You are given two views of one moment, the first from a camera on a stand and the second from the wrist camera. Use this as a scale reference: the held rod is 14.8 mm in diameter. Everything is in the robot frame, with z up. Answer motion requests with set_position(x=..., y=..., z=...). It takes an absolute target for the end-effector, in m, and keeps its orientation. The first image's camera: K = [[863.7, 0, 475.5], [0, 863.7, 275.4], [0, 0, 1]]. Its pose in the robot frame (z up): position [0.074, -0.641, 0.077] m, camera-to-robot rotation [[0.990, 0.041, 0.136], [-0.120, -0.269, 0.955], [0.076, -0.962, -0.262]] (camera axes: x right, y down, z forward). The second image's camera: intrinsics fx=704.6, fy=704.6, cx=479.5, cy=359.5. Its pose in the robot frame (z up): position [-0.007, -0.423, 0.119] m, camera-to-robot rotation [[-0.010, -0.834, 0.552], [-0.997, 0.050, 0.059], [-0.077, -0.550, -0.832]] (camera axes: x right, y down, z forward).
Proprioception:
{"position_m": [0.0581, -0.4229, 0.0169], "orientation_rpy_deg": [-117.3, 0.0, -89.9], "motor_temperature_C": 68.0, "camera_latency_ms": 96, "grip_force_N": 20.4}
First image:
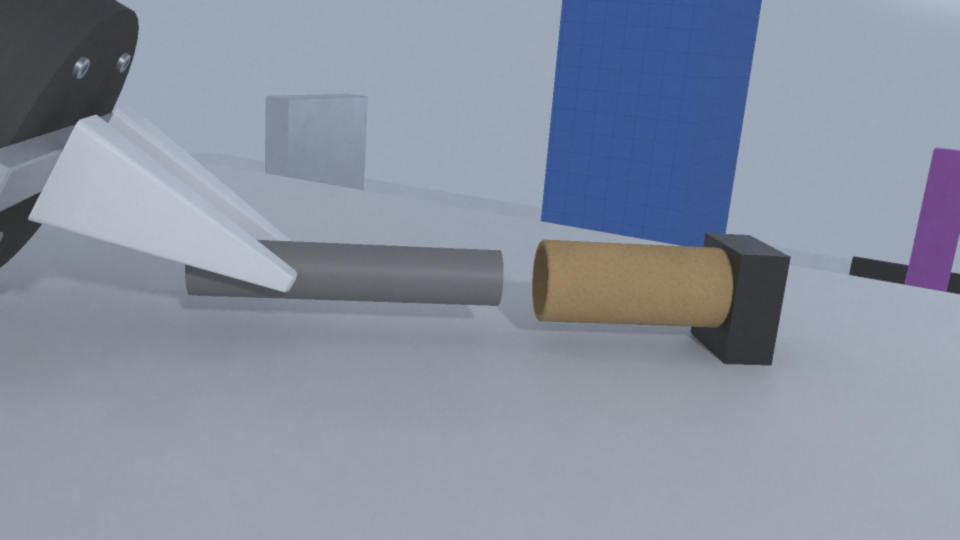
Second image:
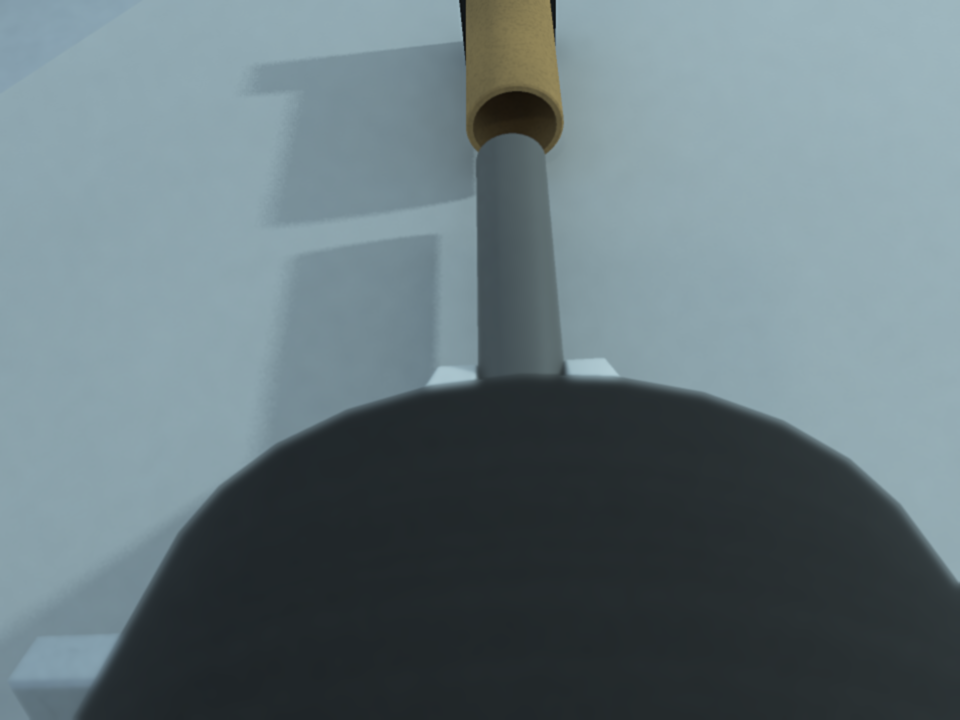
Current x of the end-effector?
0.0581

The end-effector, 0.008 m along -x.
set_position(x=0.0501, y=-0.4229, z=0.0169)
